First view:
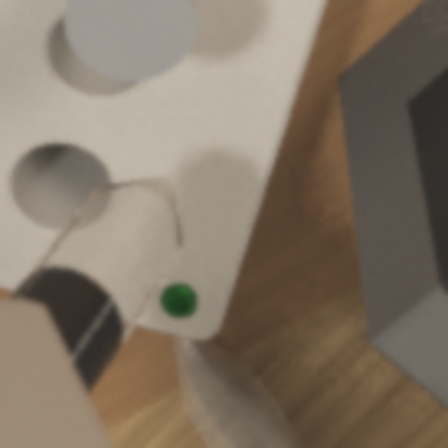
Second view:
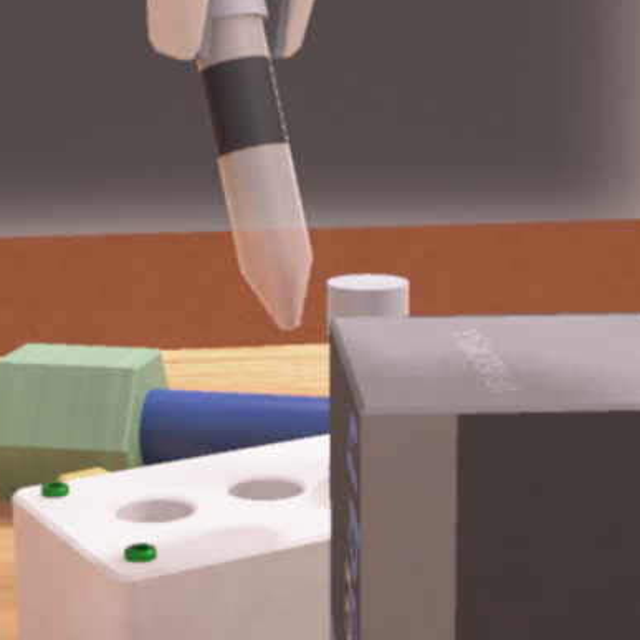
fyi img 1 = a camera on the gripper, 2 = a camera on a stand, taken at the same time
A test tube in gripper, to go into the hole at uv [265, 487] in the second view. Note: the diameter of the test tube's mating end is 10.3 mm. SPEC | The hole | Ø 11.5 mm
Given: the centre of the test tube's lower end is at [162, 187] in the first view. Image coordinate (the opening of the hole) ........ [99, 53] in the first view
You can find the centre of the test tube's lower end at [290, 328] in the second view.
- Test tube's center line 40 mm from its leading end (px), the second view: [232, 56]

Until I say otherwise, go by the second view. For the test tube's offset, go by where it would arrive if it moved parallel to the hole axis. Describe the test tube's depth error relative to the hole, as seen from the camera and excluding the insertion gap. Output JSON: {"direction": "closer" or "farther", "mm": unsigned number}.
{"direction": "closer", "mm": 6.9}

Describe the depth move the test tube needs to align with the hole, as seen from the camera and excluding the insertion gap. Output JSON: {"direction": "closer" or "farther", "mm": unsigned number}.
{"direction": "farther", "mm": 6.9}

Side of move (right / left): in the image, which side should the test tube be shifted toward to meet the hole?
Left
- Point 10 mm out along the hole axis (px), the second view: [264, 422]
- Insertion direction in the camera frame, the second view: [0.01, 0.99, 0.15]
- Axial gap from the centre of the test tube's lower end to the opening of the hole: 25.7 mm
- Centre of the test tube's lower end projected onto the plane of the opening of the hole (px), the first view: [168, 72]
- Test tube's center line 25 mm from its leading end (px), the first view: [71, 313]
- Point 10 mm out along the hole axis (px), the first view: [94, 94]

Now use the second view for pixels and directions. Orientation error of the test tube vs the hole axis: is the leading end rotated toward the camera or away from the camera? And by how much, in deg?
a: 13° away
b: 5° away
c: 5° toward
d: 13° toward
d

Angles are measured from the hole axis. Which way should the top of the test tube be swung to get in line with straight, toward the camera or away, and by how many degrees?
Toward the camera, 13°
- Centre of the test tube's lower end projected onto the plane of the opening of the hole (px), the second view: [291, 502]

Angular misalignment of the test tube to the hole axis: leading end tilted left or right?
Right

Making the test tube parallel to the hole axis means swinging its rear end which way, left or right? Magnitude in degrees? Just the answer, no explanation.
Right, 11°

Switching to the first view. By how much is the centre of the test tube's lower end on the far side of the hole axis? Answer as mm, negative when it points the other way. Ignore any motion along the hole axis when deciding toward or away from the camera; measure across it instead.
1.5
